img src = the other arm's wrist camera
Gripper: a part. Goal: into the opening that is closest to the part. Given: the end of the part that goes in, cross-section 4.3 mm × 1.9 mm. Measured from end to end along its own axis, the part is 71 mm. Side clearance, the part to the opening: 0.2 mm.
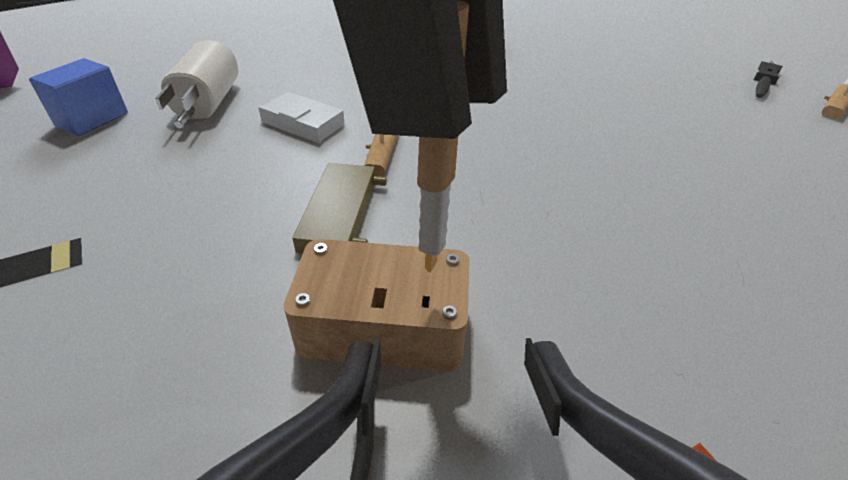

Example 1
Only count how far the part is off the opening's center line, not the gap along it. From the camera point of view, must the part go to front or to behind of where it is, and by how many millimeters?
To front, 2.6 mm
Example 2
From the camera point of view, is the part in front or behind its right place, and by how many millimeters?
Behind, 2.6 mm
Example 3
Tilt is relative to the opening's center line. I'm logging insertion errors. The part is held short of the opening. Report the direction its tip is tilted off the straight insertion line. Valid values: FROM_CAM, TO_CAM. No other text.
TO_CAM
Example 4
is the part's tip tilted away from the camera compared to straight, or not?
no
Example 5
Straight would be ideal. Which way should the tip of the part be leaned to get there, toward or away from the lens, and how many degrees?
Away from the lens, 2°
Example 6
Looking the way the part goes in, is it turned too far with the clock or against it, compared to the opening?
With it
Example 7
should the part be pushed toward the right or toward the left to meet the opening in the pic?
toward the left
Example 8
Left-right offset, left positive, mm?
-1.0 mm
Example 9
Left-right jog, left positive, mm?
1.0 mm
